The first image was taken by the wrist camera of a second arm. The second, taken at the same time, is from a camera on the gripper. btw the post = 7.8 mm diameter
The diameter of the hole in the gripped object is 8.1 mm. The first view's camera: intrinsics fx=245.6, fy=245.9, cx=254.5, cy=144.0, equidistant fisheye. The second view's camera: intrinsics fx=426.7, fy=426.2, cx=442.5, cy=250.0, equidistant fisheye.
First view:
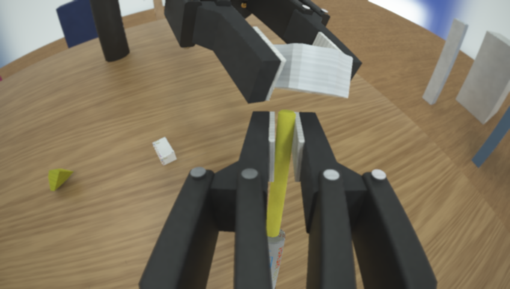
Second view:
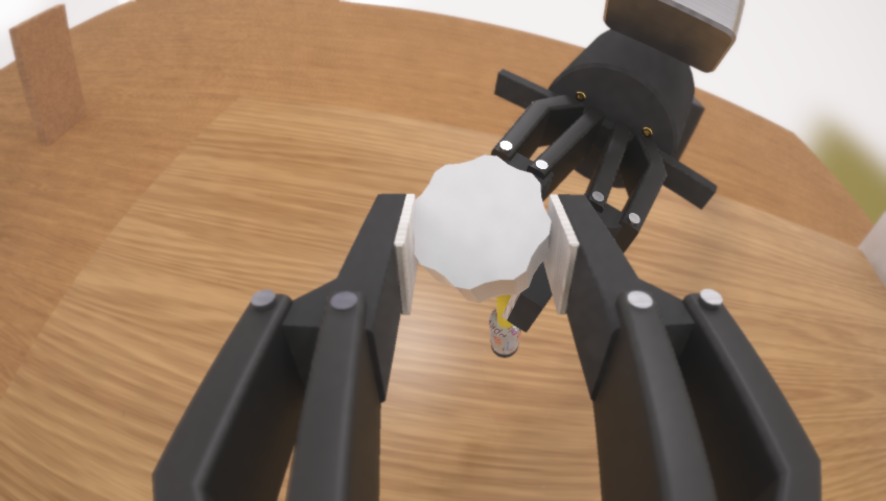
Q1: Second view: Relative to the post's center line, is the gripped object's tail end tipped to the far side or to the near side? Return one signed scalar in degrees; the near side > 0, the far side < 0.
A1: 5

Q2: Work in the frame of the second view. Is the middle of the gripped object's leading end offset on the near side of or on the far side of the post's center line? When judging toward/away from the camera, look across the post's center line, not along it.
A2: Far side

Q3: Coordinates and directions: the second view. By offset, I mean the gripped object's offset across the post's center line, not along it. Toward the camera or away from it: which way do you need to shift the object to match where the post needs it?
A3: Toward

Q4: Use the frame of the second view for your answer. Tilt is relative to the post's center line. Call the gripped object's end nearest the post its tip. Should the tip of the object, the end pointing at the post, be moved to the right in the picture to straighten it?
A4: No

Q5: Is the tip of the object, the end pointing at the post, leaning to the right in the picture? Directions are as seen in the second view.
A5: Yes
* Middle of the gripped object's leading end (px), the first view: [306, 91]
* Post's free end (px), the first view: [287, 111]
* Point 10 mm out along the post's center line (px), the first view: [289, 88]
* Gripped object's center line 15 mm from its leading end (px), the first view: [310, 57]
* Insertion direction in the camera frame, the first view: [-0.07, 0.94, 0.34]
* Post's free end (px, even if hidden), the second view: [508, 264]
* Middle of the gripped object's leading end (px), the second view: [486, 240]
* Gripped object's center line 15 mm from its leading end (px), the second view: [478, 220]
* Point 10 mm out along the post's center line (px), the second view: [508, 250]
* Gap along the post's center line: 9 mm
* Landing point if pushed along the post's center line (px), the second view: [487, 253]
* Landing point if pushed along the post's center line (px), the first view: [303, 112]

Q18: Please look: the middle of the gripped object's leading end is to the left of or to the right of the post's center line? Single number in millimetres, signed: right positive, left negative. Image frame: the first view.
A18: 7
